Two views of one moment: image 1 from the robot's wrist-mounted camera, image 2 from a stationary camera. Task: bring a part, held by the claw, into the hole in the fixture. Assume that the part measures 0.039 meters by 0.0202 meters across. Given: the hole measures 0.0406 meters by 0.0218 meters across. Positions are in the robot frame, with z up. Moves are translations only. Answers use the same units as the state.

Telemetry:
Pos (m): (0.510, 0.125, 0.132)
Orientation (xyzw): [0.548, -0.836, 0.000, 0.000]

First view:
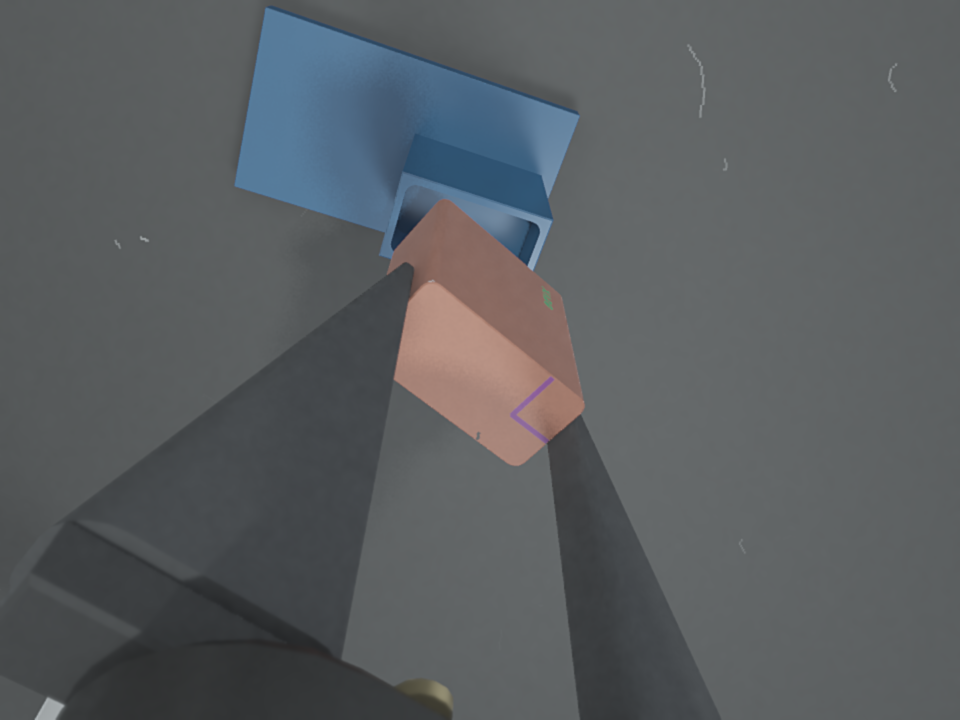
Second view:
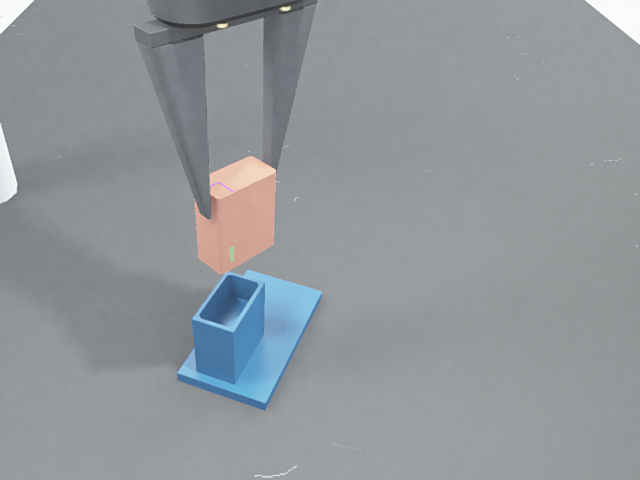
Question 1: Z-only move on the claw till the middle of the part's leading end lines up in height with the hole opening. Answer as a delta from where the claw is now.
(0.000, 0.000, -0.042)
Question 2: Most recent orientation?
[0.548, -0.836, 0.000, 0.000]
